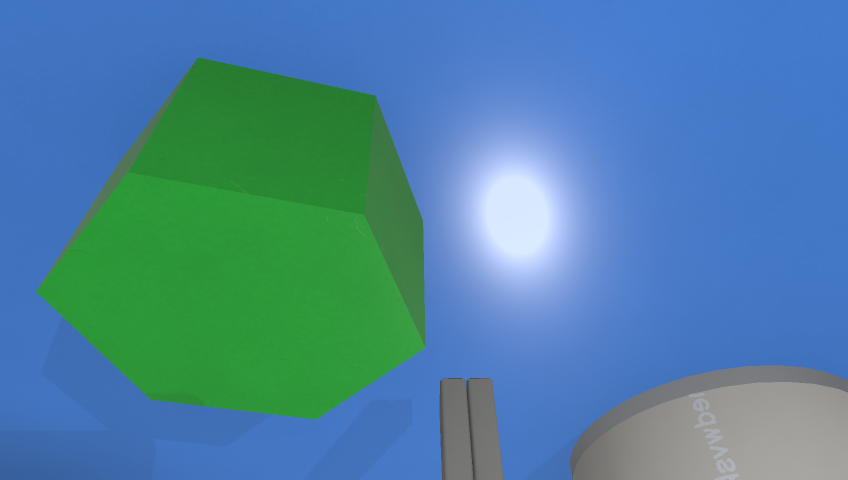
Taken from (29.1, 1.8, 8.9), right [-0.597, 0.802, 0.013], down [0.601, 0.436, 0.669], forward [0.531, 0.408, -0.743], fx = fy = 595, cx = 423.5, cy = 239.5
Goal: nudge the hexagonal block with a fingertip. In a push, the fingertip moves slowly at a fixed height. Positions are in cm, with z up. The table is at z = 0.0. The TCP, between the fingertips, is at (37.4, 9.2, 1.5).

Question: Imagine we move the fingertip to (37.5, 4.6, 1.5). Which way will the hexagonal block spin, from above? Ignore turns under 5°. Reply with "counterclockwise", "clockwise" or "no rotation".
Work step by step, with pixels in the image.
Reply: The push goes from (464, 391) to (265, 312).
In the image, it goes mostly left.
The center of mass is at (261, 250).
The push's line passes below the center of mass.
Pushing left, below the center of mass, turns it clockwise.
Answer: clockwise

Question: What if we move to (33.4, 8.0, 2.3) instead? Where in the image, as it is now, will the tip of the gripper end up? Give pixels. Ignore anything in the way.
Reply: (562, 295)

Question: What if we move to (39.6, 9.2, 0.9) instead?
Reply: (404, 412)

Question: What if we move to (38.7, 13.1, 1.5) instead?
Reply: (550, 467)

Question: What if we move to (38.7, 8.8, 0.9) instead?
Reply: (414, 387)
